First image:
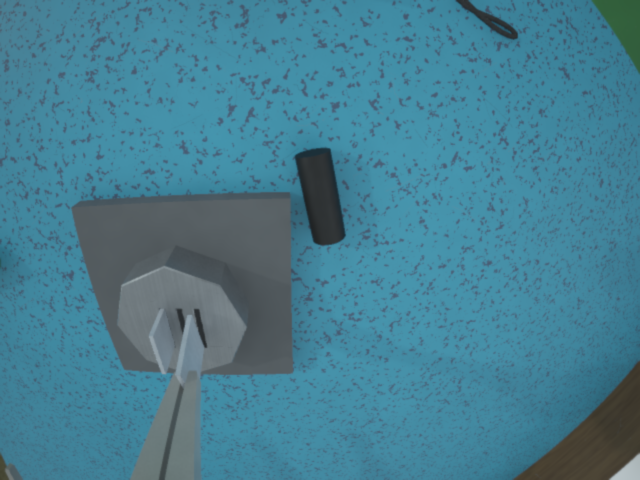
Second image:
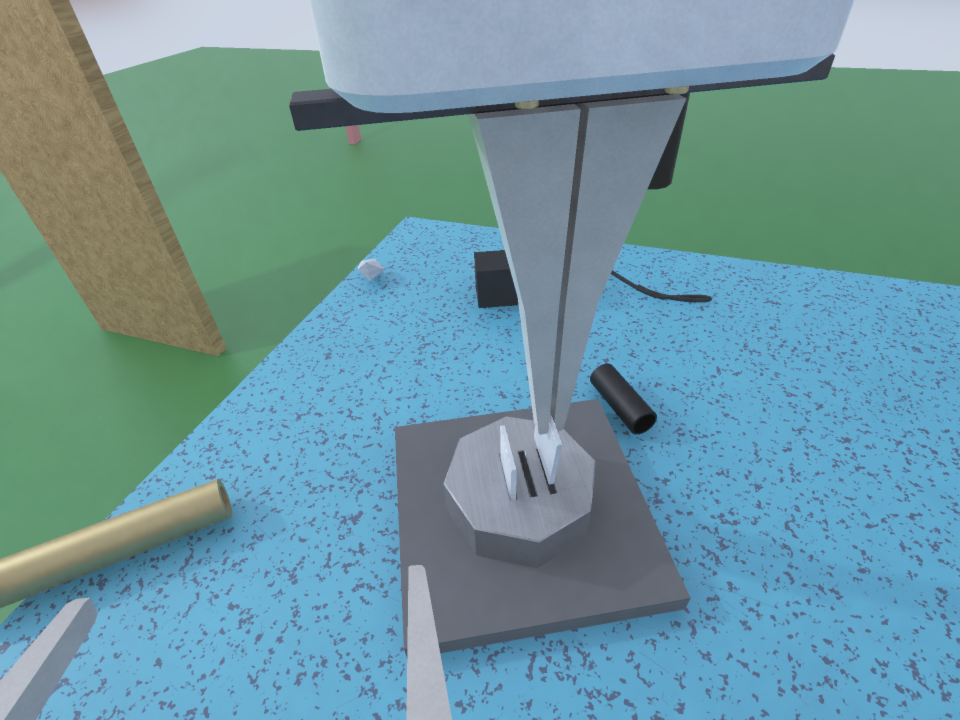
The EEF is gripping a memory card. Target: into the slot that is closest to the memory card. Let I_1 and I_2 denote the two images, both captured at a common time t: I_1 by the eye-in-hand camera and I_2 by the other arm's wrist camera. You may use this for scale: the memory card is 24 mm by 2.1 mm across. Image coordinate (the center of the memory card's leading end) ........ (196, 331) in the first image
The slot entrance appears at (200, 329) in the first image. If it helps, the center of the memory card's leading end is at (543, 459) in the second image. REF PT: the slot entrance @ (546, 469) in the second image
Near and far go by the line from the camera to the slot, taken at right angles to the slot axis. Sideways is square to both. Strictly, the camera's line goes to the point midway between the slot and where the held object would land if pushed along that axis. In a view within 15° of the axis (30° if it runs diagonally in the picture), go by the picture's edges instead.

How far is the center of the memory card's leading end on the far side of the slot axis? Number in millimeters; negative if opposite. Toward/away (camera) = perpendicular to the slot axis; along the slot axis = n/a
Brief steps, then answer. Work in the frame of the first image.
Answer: The first image: leading end at (196, 331), slot at (200, 329)
The second image: leading end at (543, 459), slot at (546, 469)
Let g be the gap along the axis, d the offset away from the first image's camera, and s the offset to the right in the first image
s ≈ -1.7 mm
In the first image it looks 1.6 mm out along the axis: 0.67 g + 0.74 d + 0.01 s = 1.6
In the second image it looks 4.2 mm out along the axis: 0.61 g - 0.79 d - 0.05 s = 4.2
Solving: g = 4.4 mm, d = -1.8 mm
Answer: -1.8

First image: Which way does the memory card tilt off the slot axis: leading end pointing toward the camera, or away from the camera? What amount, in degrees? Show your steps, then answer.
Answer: Leading end at (196, 331)
20 mm back along its center line: (190, 367)
If it were straight, that would be at (188, 362)
The difference has a component of 4.7 px away from the camera
At about 1.52 px/mm, that's 4.7 / 1.52 = 3.1 mm
Its rear end leans asin(3.1 / 20) = 9° that way, so its leading end points toward the camera
Answer: Toward, 9 deg

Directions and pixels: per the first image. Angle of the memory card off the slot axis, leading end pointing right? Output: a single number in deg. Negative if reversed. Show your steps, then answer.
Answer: Leading end at (196, 331)
20 mm back along its center line: (190, 367)
If it were straight, that would be at (188, 362)
The difference has a component of 3.0 px right
At about 2.33 px/mm, that's 3.0 / 2.33 = 1.3 mm
Its rear end leans asin(1.3 / 20) = 4° that way, so its leading end points left
Answer: -4
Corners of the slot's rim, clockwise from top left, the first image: (193, 309), (198, 309), (207, 348), (201, 348)
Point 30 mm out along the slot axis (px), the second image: (549, 423)
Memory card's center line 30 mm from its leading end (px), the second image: (550, 421)
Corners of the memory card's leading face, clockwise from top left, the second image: (533, 436), (538, 435), (553, 483), (548, 484)
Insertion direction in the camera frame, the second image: [0.04, 0.76, 0.65]
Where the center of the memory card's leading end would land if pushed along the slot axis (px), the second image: (542, 465)
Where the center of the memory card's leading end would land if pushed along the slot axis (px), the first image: (197, 325)
